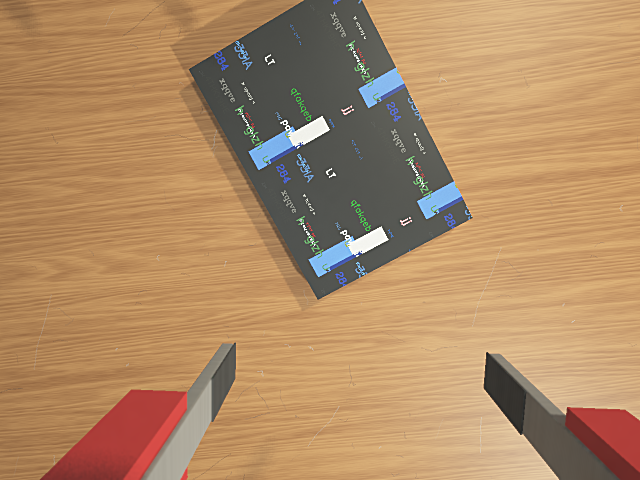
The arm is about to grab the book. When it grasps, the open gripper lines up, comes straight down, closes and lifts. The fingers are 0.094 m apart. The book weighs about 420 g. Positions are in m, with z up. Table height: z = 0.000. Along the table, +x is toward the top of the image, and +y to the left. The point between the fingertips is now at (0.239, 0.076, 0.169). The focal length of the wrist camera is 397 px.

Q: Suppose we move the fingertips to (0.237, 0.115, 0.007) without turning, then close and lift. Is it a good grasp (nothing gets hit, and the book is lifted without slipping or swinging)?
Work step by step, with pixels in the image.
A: Open fingertips: (235, 277) and (354, 281)
Their height above the table: 0.007 m
Way in: a finger hits the book at (356, 279).
Answer: No.

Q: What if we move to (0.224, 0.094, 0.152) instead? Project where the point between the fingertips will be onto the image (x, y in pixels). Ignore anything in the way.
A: (315, 381)

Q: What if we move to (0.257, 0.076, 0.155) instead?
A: (357, 307)
